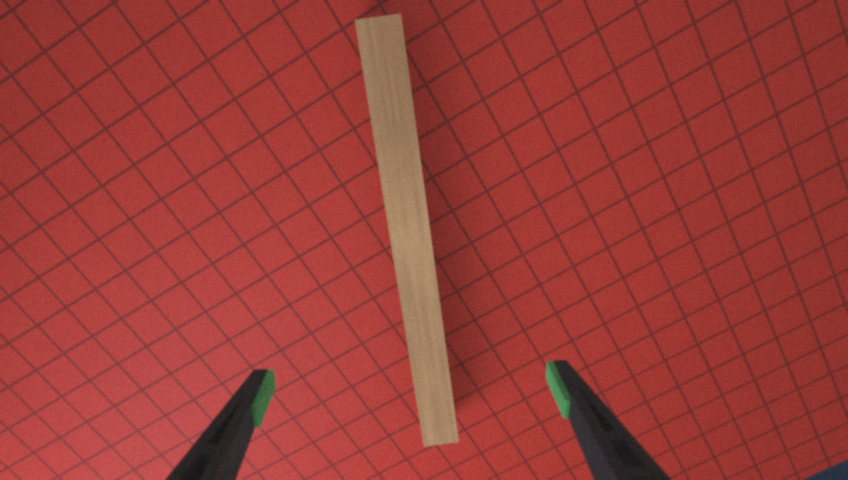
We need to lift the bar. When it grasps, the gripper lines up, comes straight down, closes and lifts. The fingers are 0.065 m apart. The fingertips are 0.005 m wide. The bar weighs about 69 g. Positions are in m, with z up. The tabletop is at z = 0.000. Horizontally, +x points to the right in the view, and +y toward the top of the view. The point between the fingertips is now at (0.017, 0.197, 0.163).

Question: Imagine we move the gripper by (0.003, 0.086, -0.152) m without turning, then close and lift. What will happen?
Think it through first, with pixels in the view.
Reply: Open fingertips: (340, 25) and (483, 23)
Their height above the table: 0.011 m
Way in: clear.
The fingers overlap it by 0.014 m from their tips.
Width at the pads: 0.019 m
Once gripped, the pads press on it head-on.
Weight: about 69 g
Center of mass: (413, 251), 0.111 m horizontally from the middle of where it's gripped
The pads can hold that.
Answer: It's held firmly, and lifts cleanly.

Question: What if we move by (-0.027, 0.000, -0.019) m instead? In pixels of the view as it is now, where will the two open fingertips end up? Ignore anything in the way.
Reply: (188, 340) and (429, 333)

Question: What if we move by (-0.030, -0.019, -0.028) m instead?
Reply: (201, 382) and (420, 375)

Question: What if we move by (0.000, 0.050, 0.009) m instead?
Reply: (241, 181) and (576, 174)

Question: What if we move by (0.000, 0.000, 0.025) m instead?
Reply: (242, 452) and (575, 441)

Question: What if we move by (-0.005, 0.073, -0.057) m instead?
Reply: (280, 52) and (500, 49)

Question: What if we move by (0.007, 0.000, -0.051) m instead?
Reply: (333, 289) and (529, 284)

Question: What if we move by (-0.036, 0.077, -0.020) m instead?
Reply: (104, 33) and (394, 30)

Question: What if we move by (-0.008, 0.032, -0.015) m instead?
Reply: (243, 231) and (507, 225)
